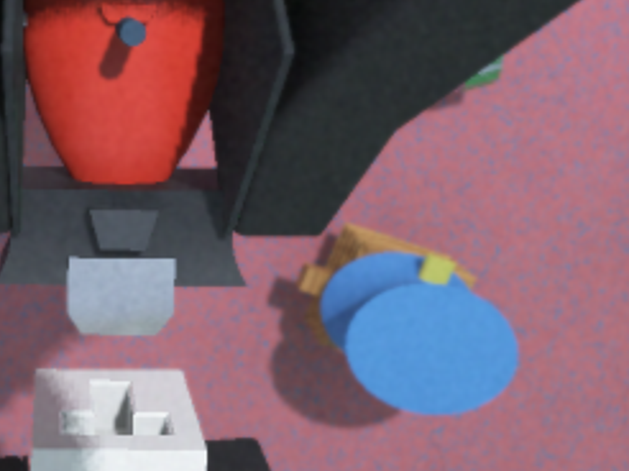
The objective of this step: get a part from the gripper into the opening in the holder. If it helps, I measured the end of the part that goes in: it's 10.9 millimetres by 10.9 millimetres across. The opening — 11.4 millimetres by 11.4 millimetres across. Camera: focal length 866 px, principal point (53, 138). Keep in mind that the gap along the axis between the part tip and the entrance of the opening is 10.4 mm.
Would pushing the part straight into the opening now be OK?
Yes. It's lined up and straight, so slide it straight in.
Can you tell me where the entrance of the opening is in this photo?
(113, 406)
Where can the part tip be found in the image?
(116, 319)
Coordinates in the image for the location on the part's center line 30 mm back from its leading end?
(122, 46)
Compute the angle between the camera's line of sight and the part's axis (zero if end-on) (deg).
67°
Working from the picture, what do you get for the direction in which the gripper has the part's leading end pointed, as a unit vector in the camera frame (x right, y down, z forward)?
[-0.01, 0.98, 0.19]
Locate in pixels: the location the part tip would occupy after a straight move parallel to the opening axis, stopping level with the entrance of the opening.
(114, 406)
